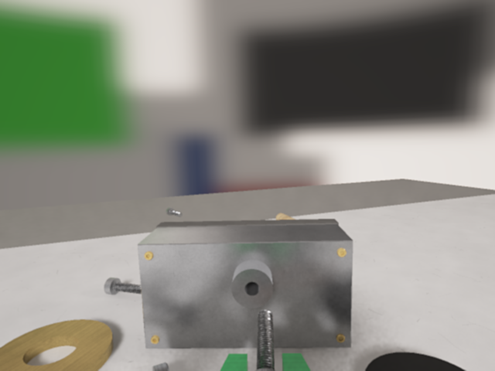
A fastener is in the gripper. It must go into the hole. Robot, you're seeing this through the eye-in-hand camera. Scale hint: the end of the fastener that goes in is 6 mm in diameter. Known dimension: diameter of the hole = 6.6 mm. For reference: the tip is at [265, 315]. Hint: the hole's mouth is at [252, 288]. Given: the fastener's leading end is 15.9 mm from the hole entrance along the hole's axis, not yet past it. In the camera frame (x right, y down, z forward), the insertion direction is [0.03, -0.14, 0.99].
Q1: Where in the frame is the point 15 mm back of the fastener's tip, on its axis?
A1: [265, 343]
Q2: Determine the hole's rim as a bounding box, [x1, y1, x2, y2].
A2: [244, 281, 259, 295]
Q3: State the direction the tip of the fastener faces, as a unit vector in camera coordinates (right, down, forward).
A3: [0.05, -0.30, 0.95]
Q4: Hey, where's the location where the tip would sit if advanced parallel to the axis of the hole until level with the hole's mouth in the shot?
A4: [264, 296]
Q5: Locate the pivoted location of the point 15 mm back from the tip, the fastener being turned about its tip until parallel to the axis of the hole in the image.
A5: [266, 337]
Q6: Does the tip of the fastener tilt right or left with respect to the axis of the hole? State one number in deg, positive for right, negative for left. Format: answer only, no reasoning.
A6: 1
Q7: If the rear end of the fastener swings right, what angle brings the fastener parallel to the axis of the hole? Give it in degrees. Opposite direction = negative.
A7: 1
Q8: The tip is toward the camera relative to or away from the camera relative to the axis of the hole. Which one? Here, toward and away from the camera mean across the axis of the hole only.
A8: Away
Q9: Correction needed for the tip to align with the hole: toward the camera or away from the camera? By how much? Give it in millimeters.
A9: Toward, 4 mm
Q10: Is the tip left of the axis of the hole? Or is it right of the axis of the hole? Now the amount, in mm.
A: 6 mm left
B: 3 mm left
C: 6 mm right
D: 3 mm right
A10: C
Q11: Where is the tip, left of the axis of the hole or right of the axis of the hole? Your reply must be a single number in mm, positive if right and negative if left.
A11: 6
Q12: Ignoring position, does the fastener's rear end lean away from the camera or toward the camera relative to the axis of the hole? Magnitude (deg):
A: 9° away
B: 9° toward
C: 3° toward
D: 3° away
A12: A
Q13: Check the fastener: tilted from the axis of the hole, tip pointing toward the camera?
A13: Yes
